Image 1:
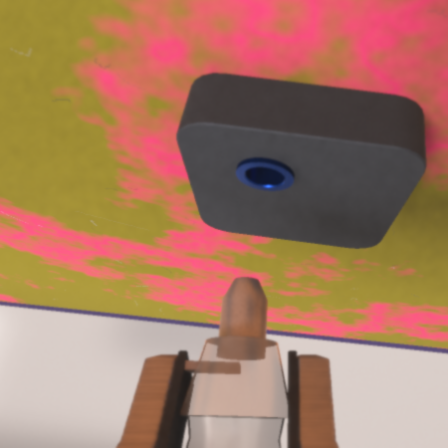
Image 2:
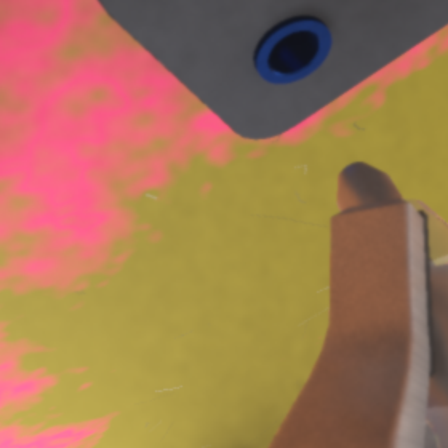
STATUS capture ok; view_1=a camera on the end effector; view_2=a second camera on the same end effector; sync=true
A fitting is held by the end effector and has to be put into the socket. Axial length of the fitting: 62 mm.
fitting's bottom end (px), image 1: (246, 280)
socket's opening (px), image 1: (264, 177)
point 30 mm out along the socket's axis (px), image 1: (246, 285)
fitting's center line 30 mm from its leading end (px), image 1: (235, 428)
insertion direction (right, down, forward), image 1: [0.12, -0.85, 0.52]
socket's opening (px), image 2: (294, 53)
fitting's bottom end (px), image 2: (352, 173)
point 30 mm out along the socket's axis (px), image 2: (366, 168)
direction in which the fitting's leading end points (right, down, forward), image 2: [-0.45, -0.75, 0.48]
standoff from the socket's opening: 29.4 mm
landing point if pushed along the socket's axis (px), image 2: (284, 60)
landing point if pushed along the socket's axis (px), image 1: (265, 173)
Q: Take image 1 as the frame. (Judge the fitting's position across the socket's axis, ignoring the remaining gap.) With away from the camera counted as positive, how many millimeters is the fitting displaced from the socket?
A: -2.6 mm
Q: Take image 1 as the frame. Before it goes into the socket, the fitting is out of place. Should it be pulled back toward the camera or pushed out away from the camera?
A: Pushed out
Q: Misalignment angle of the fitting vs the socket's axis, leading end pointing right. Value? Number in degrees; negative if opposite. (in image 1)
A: -5.5
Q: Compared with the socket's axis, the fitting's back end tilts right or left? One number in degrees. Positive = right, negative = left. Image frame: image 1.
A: 5.5
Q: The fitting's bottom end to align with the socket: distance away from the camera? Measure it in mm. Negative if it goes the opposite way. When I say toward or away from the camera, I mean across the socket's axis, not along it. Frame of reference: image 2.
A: -0.1
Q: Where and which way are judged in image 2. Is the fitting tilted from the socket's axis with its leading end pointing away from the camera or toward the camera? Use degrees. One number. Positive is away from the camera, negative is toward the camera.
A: 5.5
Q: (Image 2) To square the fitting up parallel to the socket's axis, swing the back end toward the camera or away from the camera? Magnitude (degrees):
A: away, 5.5°
